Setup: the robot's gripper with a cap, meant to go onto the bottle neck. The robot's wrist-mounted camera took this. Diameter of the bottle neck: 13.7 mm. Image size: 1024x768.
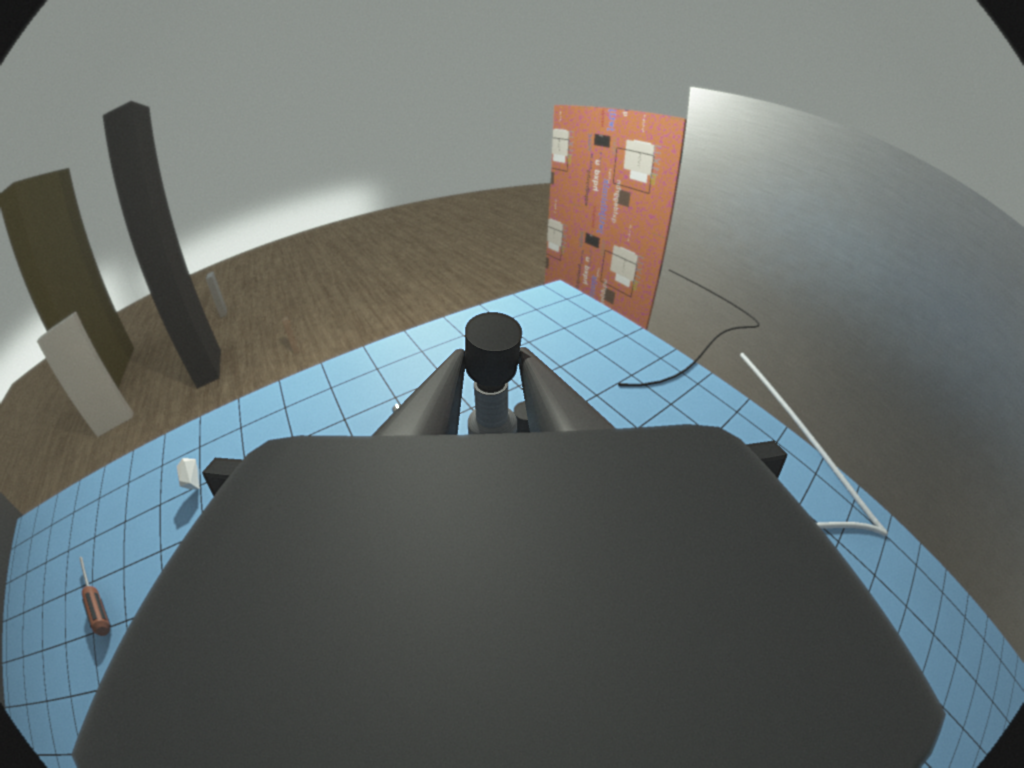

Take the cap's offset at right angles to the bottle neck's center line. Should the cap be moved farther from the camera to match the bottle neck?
Yes
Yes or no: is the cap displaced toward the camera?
Yes
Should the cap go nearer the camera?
No
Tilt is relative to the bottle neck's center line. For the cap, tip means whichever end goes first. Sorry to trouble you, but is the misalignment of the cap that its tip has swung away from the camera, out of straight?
Yes
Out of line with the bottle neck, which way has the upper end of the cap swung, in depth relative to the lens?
Toward the lens
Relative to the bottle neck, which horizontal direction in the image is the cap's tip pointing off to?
Left
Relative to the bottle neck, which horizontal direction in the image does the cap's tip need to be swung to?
Right
